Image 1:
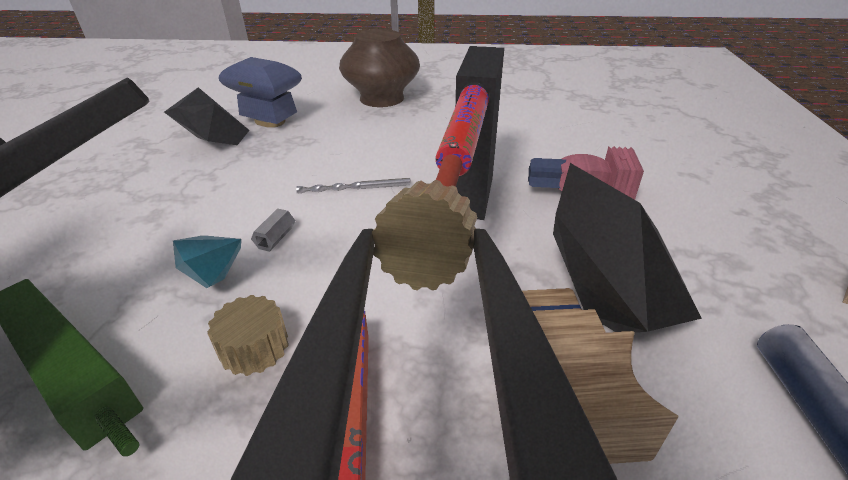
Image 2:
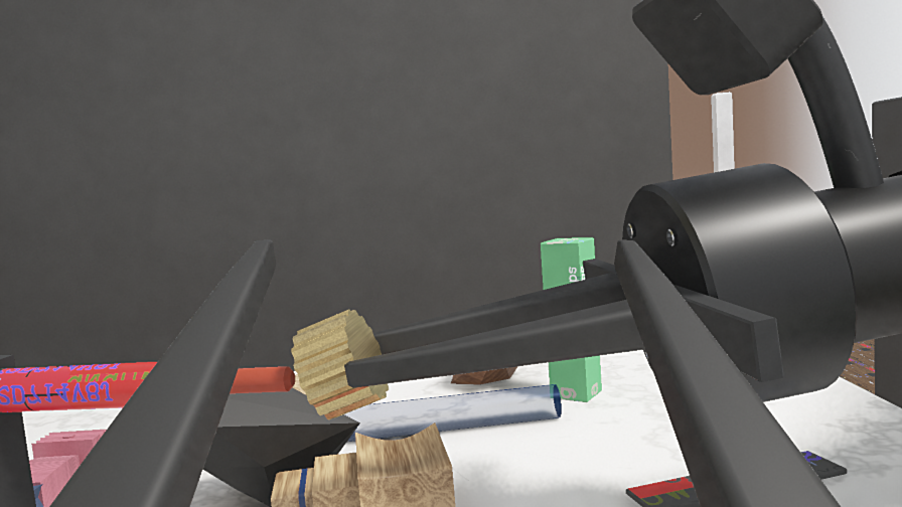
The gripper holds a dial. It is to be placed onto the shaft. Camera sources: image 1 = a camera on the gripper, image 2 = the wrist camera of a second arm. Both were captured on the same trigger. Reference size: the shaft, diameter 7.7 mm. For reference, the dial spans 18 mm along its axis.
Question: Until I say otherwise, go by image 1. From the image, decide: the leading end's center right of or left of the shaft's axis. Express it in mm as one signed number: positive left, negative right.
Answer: -0.1
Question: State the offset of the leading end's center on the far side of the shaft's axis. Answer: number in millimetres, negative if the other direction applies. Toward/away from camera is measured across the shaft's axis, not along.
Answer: -1.1
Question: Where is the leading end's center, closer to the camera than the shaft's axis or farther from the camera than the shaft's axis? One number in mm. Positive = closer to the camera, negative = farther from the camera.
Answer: 1.1
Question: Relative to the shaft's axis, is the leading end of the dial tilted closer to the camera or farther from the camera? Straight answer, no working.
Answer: farther
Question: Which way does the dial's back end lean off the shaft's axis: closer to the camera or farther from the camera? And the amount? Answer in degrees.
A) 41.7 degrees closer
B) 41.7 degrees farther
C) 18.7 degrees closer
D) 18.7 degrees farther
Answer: C
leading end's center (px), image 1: (431, 225)
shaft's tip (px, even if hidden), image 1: (435, 214)
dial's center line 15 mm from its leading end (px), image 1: (422, 240)
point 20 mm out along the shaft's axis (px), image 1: (422, 252)
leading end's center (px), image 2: (316, 374)
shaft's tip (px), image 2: (292, 378)
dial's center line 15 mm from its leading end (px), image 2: (359, 356)
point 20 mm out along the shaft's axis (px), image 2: (355, 376)
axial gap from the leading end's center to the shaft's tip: 7.6 mm
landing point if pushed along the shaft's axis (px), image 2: (293, 375)
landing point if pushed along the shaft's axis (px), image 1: (436, 211)
